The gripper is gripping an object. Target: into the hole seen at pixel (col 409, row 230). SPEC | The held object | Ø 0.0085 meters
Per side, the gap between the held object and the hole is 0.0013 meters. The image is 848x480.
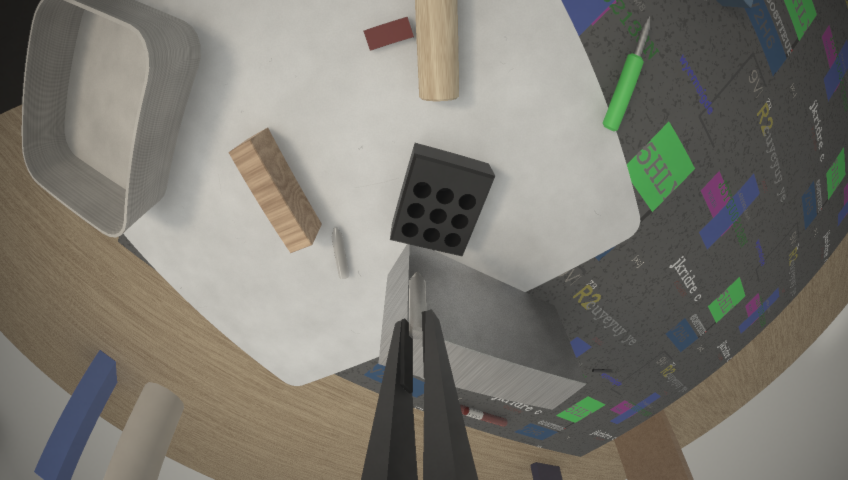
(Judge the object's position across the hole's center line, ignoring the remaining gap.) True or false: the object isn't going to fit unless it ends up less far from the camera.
True
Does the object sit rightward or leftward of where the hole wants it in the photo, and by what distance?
Rightward, 4.8 mm
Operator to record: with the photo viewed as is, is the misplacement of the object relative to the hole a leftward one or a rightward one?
Rightward
